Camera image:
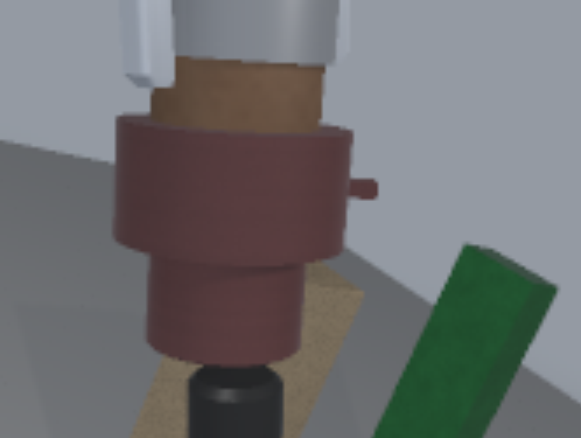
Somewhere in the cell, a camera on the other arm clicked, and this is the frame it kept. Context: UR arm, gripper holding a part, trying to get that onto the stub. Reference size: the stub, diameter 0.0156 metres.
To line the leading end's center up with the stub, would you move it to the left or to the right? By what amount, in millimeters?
Right, 2.0 mm
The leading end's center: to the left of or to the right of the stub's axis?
Left
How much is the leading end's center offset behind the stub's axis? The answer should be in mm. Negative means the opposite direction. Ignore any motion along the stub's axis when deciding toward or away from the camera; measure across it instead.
2.3
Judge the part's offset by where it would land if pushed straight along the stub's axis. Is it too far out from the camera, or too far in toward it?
Too far out from the camera, 2.3 mm.
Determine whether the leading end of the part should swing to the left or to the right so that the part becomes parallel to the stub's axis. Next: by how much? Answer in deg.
Right, 3°
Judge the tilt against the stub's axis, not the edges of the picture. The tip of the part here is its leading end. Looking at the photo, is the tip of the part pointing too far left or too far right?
It's pointing too far left.
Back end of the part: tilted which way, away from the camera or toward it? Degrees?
Away from the camera, 2°
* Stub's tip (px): (235, 373)
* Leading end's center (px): (223, 341)
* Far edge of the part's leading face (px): (223, 319)
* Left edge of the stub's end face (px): (195, 373)
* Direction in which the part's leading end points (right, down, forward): [-0.07, 0.98, 0.20]
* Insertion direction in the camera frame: [-0.02, 0.97, 0.24]
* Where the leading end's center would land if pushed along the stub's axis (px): (222, 368)
